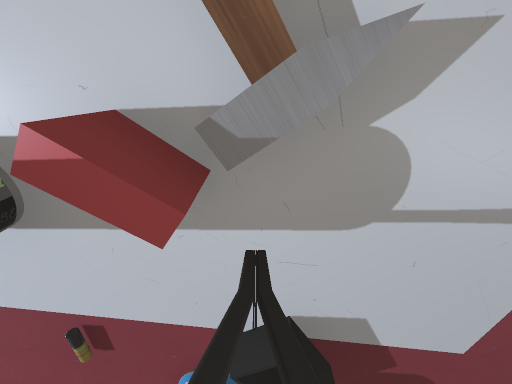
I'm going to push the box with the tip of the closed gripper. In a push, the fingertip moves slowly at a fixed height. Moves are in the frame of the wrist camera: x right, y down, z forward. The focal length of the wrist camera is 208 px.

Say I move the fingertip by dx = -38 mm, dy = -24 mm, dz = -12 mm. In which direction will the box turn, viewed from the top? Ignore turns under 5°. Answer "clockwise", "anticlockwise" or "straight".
straight
